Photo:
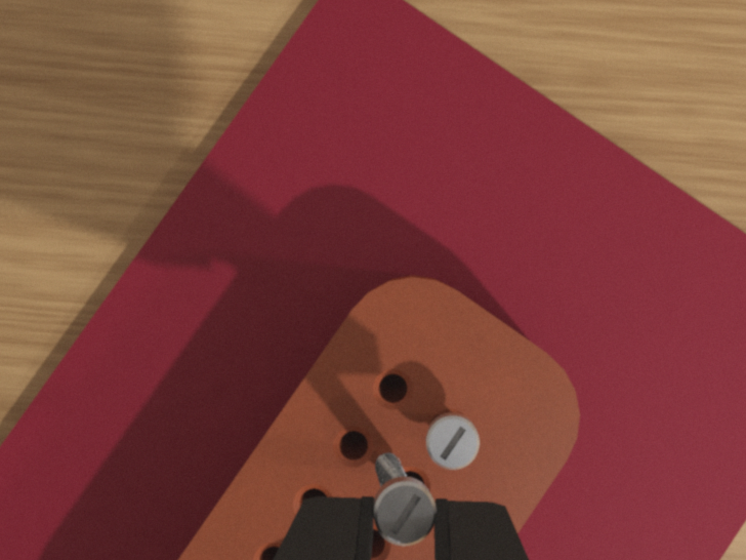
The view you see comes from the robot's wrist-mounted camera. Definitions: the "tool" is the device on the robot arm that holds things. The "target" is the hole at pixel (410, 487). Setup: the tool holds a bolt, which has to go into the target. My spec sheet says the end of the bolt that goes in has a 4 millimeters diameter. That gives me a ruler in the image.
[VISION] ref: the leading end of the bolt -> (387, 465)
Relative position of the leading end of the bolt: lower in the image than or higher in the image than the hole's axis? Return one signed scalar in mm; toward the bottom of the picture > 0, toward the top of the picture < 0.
-3.7

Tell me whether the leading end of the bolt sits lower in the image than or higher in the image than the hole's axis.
higher

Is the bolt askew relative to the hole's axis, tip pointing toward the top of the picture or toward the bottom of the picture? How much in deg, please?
1° down

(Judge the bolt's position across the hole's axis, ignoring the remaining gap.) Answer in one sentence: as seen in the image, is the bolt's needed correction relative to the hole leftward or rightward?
Its needed correction is rightward.

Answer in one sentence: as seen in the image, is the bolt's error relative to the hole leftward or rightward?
Its error is leftward.

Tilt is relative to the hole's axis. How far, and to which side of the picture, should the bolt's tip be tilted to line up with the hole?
6° to the right
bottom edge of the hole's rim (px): (410, 501)
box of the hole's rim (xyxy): [395, 472, 424, 501]
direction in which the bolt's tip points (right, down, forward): [-0.10, 0.08, 0.99]

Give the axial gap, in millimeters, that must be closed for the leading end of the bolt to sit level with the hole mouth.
Hard to tell when looking along the axis: probably 0 to 6 mm. A look from the side would settle it.
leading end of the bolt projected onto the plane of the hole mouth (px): (388, 462)
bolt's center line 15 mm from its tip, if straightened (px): (384, 492)
